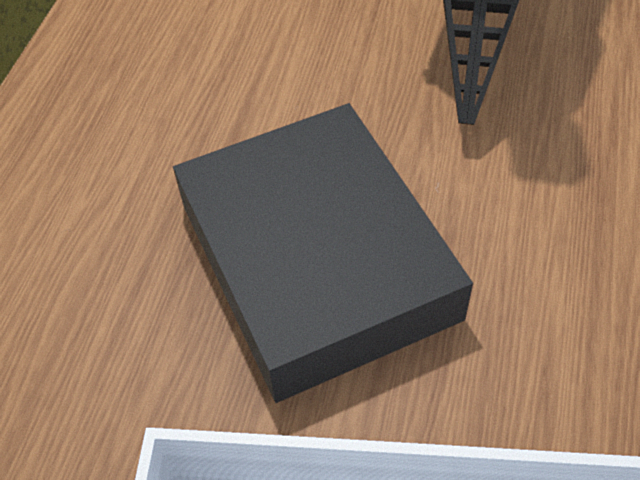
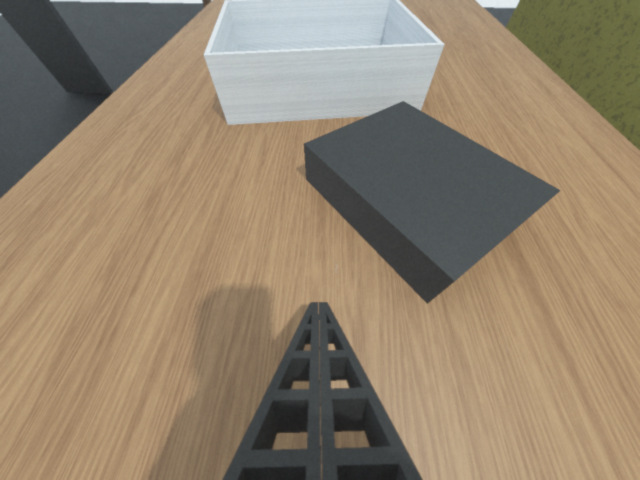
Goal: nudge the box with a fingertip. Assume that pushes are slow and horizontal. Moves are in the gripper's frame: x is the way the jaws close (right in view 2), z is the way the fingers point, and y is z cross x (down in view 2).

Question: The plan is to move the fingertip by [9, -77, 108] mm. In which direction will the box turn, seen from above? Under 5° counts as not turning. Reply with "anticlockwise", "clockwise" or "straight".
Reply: clockwise

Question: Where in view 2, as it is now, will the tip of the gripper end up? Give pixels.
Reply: [327, 142]

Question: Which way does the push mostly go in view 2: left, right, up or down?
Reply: up
